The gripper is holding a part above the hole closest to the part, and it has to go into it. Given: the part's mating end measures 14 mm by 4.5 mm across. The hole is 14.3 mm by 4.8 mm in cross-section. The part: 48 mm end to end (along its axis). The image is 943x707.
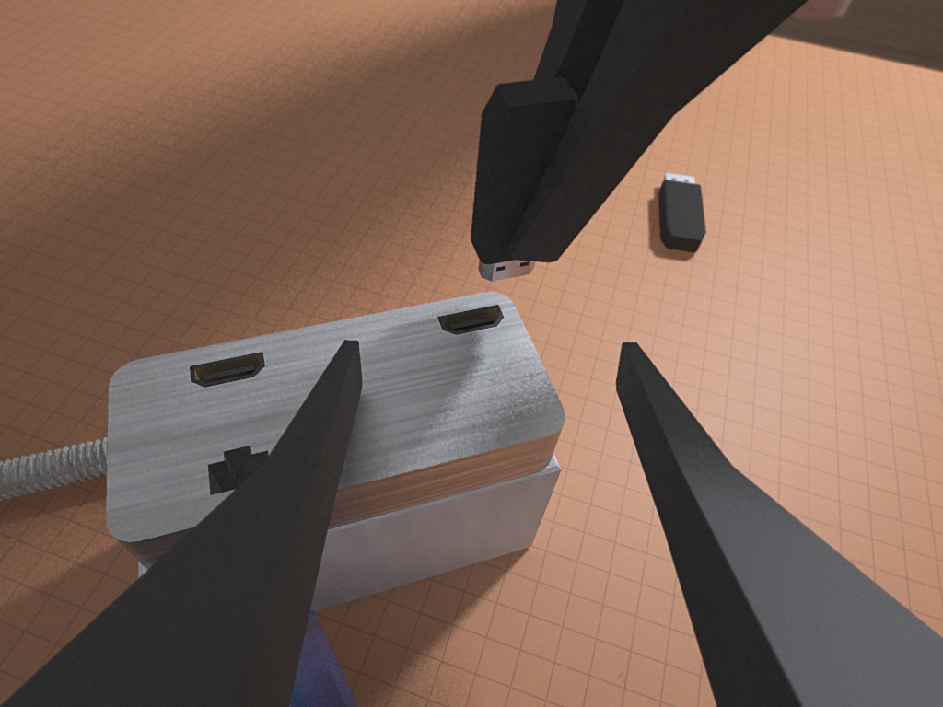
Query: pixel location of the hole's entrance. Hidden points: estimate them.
(472, 320)
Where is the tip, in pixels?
(507, 272)
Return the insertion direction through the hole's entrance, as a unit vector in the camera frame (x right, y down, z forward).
[-0.07, 0.61, 0.79]
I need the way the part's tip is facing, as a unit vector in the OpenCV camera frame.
[-0.07, 0.60, 0.80]
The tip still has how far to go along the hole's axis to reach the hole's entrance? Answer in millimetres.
8.8 mm
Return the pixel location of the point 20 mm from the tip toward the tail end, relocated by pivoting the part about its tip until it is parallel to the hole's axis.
(517, 209)
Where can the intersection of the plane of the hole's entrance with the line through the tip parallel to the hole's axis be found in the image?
(503, 296)
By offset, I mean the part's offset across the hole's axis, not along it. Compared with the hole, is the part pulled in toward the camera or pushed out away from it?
Pushed out
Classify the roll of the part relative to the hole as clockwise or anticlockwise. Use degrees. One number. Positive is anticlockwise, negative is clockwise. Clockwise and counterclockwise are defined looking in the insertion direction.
0
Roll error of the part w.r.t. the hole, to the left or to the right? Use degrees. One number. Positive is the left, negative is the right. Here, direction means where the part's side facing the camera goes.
0
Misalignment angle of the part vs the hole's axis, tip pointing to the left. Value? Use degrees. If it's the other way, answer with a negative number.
0
